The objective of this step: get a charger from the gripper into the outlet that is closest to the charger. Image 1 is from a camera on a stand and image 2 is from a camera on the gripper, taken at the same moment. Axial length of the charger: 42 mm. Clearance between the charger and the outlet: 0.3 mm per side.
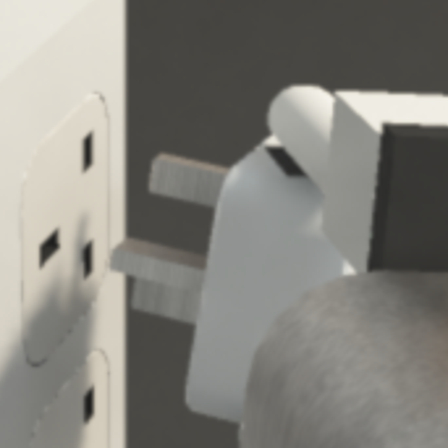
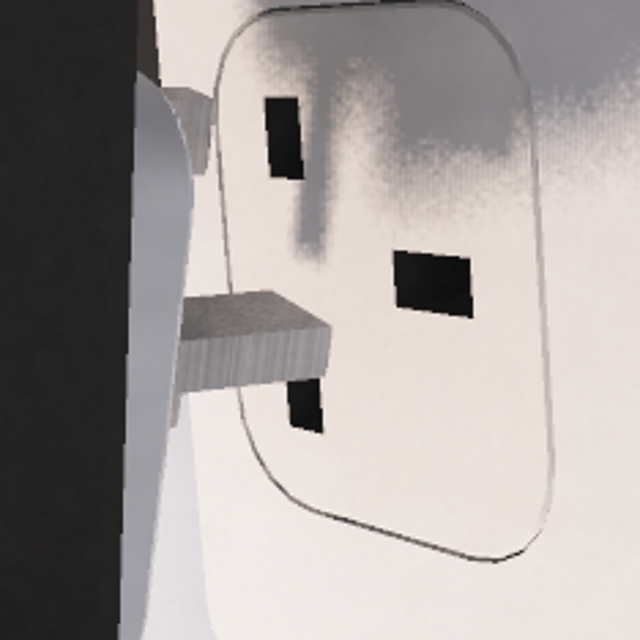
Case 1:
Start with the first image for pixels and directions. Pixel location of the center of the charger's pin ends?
[128, 242]
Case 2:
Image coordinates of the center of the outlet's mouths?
[66, 229]
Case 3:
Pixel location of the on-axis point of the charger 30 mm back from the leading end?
[294, 283]
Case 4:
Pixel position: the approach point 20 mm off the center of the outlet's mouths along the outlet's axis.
[171, 250]
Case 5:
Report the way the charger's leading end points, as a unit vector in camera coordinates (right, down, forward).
[-0.92, -0.21, 0.33]
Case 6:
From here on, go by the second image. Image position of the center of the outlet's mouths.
[367, 275]
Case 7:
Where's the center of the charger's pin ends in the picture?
[249, 298]
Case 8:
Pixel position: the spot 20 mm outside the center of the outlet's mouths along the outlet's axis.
[163, 318]
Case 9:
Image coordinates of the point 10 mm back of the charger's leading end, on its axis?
[136, 308]
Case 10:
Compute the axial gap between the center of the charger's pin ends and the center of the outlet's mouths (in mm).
12 mm
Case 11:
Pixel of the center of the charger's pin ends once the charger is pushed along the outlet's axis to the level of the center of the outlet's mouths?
[368, 273]
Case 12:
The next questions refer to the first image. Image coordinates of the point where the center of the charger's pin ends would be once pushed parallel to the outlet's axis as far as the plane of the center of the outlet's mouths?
[66, 230]
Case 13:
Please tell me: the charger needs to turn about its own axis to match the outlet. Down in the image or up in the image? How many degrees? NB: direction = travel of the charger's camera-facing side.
Down, 14°
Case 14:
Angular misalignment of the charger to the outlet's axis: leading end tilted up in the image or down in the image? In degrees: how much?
Up, 2°
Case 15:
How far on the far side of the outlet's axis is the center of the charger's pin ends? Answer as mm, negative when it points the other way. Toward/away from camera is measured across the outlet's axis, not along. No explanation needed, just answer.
0
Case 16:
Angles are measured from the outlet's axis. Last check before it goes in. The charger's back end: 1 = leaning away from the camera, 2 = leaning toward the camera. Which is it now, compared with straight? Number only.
1
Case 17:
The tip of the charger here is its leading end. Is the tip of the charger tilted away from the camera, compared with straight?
No
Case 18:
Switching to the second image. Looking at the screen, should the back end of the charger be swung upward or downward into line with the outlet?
downward
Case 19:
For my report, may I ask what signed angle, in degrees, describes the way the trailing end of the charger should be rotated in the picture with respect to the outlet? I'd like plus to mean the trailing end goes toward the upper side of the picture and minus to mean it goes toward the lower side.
-6°
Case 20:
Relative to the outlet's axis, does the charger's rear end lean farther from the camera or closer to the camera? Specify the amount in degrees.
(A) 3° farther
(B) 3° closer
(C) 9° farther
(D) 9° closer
A
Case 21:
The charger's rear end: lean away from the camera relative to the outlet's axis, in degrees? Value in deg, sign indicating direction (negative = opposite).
3
